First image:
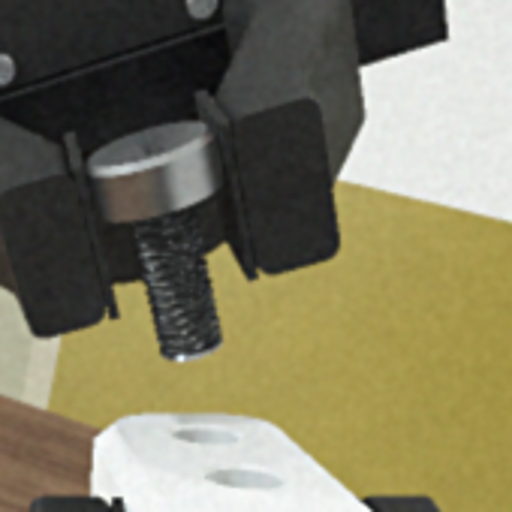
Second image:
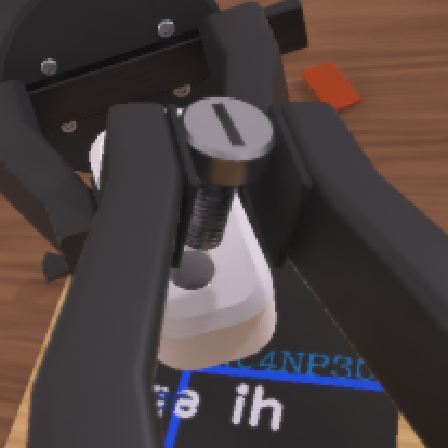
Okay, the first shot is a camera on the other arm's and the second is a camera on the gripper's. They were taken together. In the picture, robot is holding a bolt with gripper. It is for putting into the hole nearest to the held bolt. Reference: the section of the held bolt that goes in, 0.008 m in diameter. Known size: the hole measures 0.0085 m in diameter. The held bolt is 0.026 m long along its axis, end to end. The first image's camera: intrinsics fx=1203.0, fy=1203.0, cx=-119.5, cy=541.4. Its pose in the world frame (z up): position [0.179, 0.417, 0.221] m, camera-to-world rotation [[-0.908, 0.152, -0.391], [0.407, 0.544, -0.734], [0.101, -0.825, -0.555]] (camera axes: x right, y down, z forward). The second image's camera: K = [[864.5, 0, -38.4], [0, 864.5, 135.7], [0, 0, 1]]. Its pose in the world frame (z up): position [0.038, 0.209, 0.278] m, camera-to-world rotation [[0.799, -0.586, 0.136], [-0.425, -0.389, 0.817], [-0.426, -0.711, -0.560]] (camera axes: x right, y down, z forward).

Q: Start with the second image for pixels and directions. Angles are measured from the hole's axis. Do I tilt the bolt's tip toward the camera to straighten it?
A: No.
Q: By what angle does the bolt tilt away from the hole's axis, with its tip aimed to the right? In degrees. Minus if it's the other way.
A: -17
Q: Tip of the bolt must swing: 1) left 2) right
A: 2
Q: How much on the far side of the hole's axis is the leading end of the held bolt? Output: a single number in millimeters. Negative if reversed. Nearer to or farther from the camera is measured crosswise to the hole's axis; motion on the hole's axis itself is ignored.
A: 0.2
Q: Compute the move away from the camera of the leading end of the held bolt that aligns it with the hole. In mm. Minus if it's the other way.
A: -0.2
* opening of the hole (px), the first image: (205, 433)
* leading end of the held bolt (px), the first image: (191, 348)
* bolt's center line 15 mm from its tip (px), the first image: (166, 234)
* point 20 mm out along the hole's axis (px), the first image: (222, 275)
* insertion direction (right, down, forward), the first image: [0.00, 0.93, 0.36]
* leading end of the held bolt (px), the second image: (199, 235)
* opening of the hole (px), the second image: (191, 268)
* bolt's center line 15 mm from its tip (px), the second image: (215, 174)
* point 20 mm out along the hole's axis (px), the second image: (177, 211)
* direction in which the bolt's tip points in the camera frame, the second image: [0.01, 0.75, 0.66]
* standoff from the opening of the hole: 11.0 mm
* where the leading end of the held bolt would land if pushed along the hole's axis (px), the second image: (205, 265)
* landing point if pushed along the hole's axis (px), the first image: (183, 433)
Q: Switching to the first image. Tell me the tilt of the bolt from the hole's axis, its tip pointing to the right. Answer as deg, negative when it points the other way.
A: 16
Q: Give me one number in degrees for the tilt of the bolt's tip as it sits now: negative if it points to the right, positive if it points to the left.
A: -16°
